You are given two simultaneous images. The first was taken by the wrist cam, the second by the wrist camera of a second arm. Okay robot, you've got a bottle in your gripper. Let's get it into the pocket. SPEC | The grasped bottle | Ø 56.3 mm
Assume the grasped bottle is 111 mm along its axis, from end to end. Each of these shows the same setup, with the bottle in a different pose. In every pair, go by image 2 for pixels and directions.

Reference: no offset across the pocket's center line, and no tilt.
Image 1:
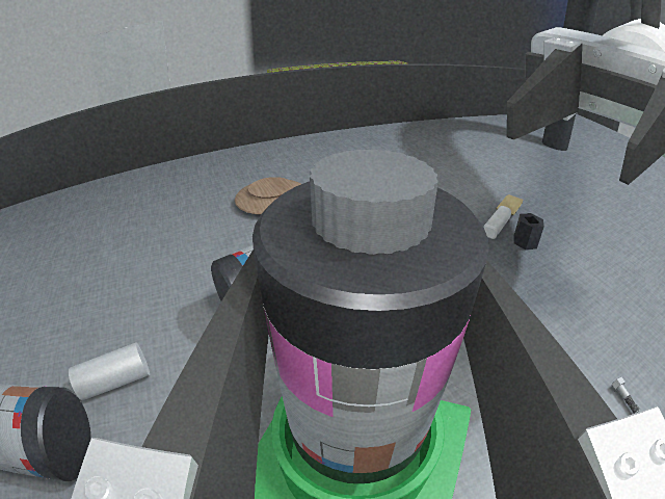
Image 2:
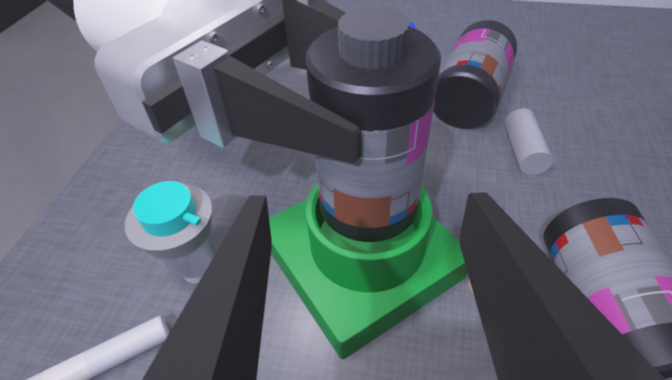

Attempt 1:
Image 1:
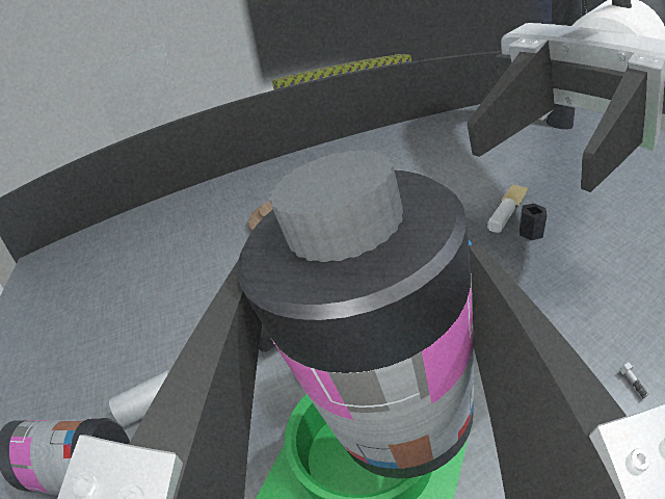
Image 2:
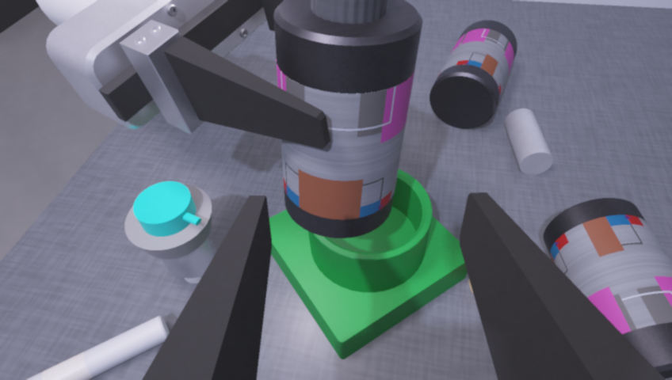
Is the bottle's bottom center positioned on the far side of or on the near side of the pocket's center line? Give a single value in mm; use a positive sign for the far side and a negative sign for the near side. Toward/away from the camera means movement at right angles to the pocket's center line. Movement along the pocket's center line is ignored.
-14
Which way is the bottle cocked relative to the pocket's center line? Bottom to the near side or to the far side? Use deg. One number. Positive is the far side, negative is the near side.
-6
